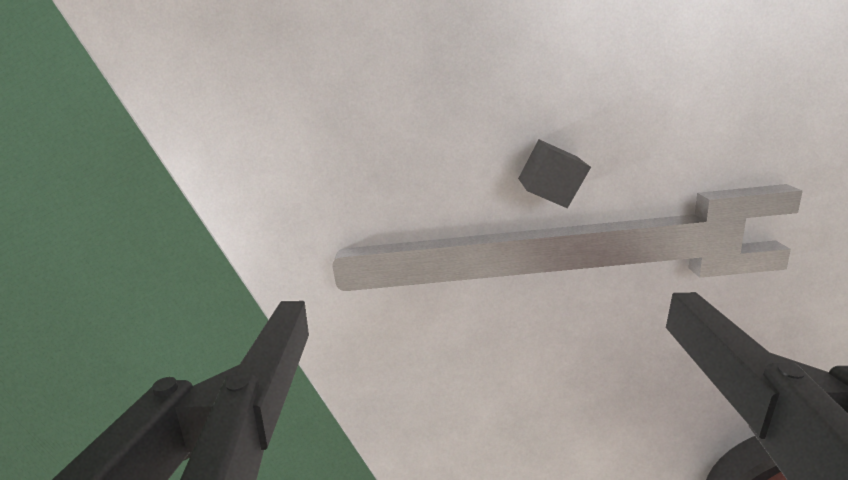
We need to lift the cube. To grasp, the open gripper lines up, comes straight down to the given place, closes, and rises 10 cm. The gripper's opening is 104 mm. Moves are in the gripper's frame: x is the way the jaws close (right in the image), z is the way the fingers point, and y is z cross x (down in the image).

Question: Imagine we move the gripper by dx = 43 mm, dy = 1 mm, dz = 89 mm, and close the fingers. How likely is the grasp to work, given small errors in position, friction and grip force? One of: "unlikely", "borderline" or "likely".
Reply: unlikely
